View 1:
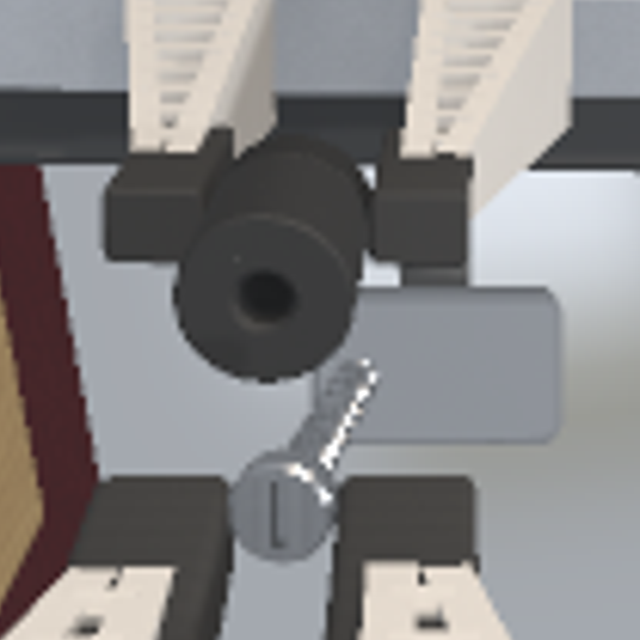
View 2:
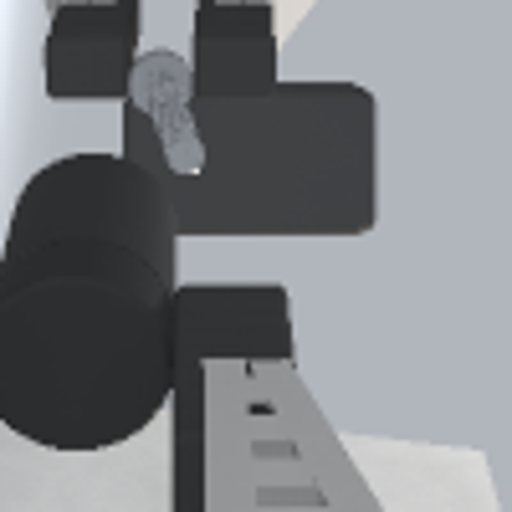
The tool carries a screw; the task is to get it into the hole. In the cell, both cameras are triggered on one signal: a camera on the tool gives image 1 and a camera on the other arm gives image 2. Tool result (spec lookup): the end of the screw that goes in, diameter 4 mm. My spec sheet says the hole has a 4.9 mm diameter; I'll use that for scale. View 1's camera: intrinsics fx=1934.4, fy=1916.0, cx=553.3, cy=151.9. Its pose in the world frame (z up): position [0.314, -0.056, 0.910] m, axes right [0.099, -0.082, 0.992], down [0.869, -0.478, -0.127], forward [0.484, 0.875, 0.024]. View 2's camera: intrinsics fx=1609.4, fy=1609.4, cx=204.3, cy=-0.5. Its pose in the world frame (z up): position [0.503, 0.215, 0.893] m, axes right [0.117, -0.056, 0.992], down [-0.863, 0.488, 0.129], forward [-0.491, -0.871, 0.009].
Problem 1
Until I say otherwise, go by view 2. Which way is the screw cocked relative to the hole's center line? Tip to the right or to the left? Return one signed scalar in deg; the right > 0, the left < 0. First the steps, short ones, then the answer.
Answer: Tip at (185, 157)
20 mm back along its center line: (166, 100)
If it were straight, that would be at (186, 89)
The difference has a component of 19.0 px to the left
At about 8.76 px/mm, that's 19.0 / 8.76 = 2.2 mm
Its rear end leans asin(2.2 / 20) = 6° that way, so its tip points to the right
So: 6
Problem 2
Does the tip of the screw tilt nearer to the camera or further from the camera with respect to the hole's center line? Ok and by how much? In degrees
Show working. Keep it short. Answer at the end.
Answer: Tip at (185, 157)
20 mm back along its center line: (166, 100)
If it were straight, that would be at (186, 89)
The difference has a component of 12.2 px further from the camera
At about 8.23 px/mm, that's 12.2 / 8.23 = 1.5 mm
Its rear end leans asin(1.5 / 20) = 4° that way, so its tip points nearer to the camera
So: Nearer, 4°
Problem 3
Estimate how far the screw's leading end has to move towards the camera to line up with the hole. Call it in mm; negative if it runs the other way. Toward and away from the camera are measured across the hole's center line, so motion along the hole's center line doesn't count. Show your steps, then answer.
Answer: Tip at (185, 157), hole at (94, 227)
Gap along the axis ≈ 8.9 mm
Pushed straight in, it lands at (185, 192)
Its miss has a component of 41.8 px nearer to the camera
Scale that way ≈ 9.44 px/mm
Offset = 41.8 / 9.44 = 4.4 mm
So: -4.4
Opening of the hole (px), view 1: (263, 301)
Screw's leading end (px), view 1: (357, 379)
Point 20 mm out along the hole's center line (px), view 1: (232, 391)
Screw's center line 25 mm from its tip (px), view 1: (291, 492)
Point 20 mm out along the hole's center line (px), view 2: (105, 149)
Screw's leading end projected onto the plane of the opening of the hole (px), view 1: (364, 340)
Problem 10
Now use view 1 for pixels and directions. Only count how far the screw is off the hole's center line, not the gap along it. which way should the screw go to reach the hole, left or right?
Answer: left
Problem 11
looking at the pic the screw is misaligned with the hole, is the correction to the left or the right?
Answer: to the left
